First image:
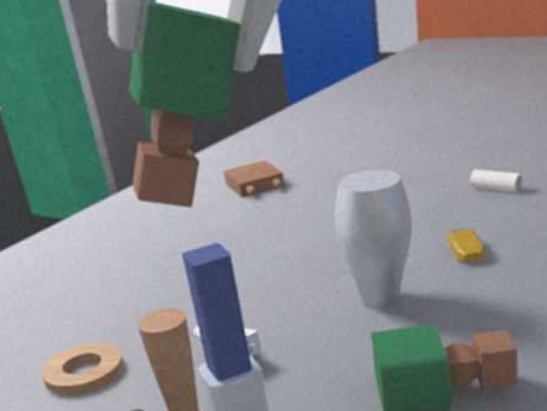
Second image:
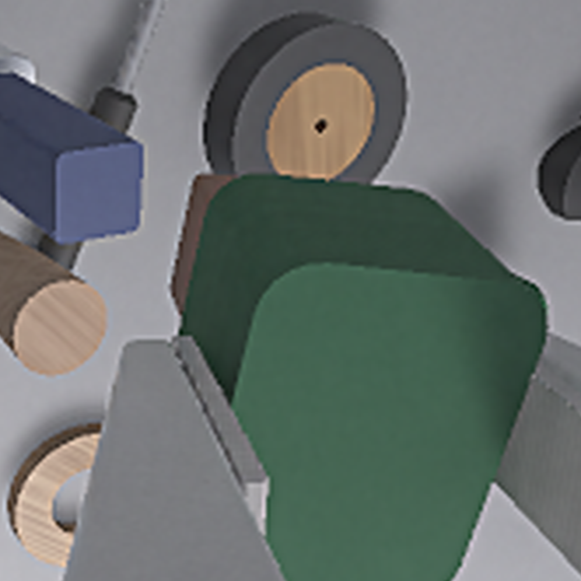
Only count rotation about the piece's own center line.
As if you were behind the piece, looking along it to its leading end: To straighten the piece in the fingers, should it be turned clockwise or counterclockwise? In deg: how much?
8° counterclockwise
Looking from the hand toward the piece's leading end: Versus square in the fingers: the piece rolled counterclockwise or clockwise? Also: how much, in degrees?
8° clockwise
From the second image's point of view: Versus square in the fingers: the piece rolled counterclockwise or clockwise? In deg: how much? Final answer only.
8° clockwise
